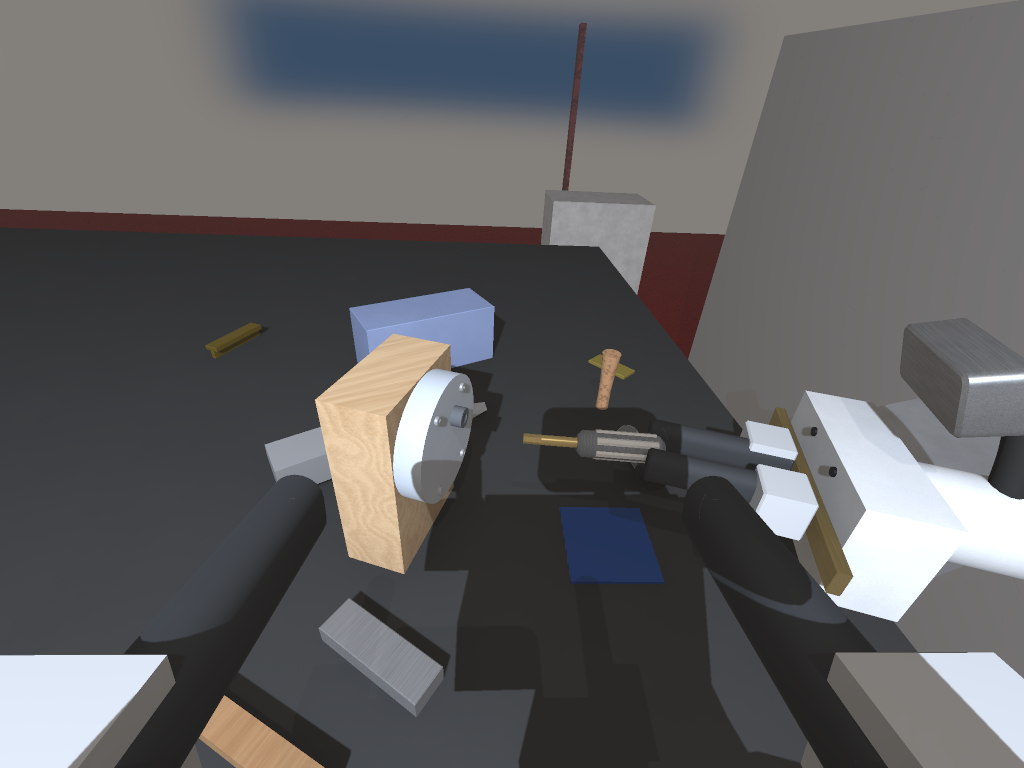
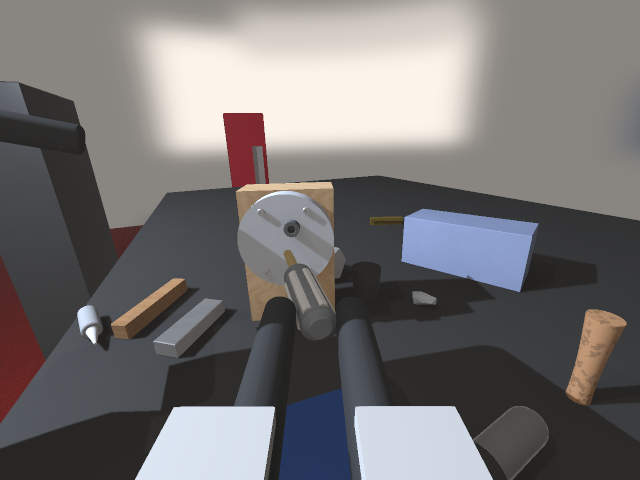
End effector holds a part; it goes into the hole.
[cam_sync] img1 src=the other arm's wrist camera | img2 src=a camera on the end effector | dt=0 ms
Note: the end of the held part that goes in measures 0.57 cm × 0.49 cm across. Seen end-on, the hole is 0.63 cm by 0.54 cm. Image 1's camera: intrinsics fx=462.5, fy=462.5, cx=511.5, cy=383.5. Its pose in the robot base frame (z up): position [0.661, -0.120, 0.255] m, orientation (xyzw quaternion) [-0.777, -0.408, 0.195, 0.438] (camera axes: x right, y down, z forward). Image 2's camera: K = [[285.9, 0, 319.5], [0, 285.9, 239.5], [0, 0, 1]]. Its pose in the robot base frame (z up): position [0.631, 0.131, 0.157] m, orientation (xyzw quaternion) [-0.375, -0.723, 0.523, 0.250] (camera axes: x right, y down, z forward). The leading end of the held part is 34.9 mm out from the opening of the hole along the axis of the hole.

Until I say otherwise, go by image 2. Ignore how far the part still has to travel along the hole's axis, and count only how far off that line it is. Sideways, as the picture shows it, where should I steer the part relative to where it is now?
Further left
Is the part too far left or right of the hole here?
right
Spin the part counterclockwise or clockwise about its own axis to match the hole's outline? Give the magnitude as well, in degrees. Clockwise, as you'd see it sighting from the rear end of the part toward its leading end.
Hard to tell from this view: somewhere between 2.0 degrees clockwise and 29.0 degrees counterclockwise. A closer look or another angle would help.
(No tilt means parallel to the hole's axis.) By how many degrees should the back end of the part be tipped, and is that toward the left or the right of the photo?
14.5°, toward the left.
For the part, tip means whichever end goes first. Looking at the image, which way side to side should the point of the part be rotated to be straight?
Right
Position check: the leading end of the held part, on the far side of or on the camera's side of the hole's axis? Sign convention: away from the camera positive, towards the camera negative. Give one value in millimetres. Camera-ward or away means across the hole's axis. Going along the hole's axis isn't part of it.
5
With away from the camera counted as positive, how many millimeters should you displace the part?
-5 mm
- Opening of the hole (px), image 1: [464, 417]
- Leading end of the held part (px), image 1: [523, 438]
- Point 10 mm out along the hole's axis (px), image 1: [481, 421]
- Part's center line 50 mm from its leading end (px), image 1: [611, 445]
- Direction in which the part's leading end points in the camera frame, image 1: [-1.00, -0.08, -0.02]
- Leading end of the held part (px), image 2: [287, 253]
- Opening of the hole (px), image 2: [291, 229]
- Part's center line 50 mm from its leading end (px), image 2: [304, 291]
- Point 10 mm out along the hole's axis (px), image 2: [290, 233]
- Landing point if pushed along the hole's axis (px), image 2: [292, 236]
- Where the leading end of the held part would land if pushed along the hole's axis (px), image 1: [465, 424]
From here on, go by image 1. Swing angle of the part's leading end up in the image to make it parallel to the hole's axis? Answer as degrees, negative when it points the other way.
8.2
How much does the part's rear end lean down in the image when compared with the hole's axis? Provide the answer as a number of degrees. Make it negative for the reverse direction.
-8.2
